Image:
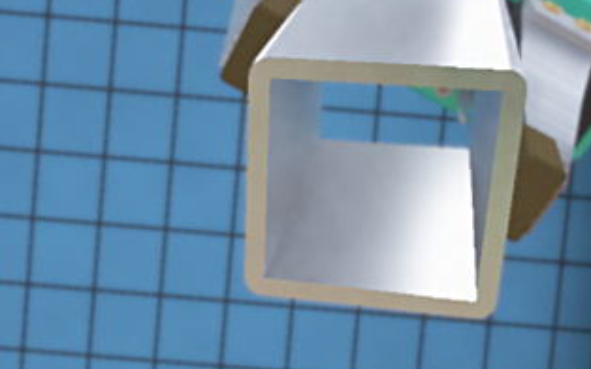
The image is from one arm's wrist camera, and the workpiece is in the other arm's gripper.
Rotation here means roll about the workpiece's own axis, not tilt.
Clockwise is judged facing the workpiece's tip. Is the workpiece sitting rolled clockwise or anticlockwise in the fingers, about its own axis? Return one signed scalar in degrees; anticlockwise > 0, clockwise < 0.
26.2

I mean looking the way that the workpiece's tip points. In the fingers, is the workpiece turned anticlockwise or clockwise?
Clockwise

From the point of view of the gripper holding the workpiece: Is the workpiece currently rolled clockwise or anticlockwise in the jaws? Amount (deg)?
Clockwise, 26.2°
